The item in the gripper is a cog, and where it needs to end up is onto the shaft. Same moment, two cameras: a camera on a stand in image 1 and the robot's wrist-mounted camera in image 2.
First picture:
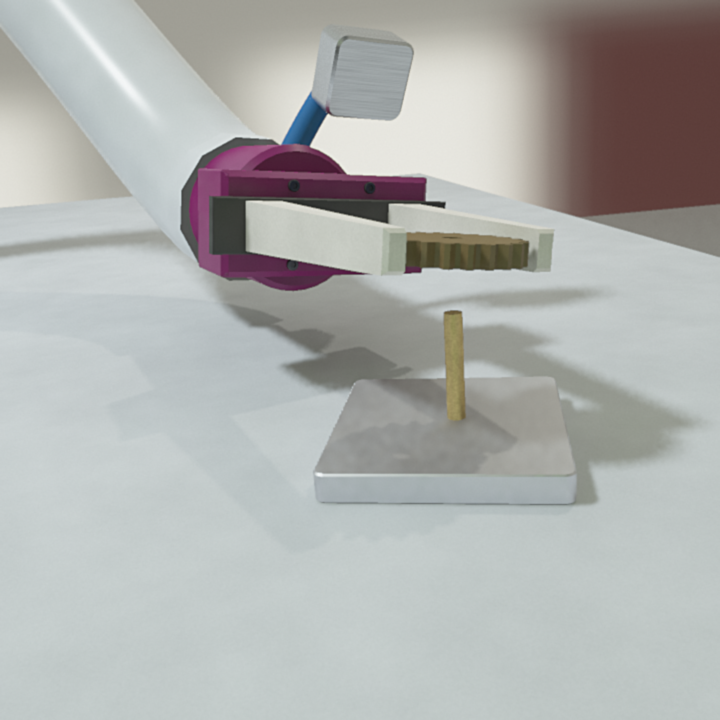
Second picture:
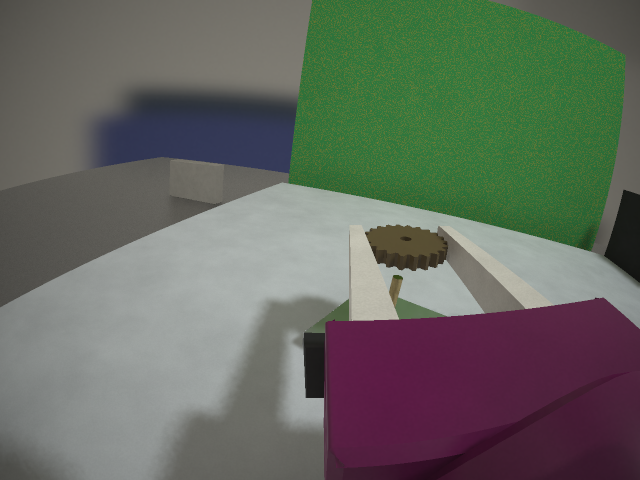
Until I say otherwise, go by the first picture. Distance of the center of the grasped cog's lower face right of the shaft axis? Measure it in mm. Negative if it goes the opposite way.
-0.1
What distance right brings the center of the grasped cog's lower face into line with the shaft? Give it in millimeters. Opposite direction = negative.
+0.1
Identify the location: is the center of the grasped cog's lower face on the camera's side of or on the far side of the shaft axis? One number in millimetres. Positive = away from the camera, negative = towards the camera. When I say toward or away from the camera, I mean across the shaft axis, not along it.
+0.1
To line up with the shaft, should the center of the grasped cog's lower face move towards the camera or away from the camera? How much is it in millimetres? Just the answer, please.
towards, 0.1 mm
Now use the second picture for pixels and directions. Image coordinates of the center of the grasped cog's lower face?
(404, 251)
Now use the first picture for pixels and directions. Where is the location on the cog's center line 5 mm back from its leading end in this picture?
(451, 246)
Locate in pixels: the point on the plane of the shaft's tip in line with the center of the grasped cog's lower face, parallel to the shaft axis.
(452, 312)
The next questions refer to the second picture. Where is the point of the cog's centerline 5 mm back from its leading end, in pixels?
(405, 243)
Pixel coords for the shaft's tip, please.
(397, 277)
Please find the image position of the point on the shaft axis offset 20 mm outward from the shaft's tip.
(405, 245)
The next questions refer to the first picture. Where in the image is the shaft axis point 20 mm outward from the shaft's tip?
(450, 250)
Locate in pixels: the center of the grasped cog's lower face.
(450, 261)
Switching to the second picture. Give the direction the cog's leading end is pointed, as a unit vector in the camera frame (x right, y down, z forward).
[0.00, 0.93, 0.37]
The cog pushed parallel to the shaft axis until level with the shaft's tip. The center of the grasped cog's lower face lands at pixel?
(398, 277)
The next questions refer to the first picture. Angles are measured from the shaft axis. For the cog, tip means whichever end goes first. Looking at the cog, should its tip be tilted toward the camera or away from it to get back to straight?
away
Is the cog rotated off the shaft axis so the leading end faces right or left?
left
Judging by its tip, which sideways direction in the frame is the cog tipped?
Left
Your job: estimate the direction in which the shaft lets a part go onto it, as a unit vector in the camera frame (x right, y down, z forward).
[0.06, 0.95, 0.30]
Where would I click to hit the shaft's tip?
(452, 312)
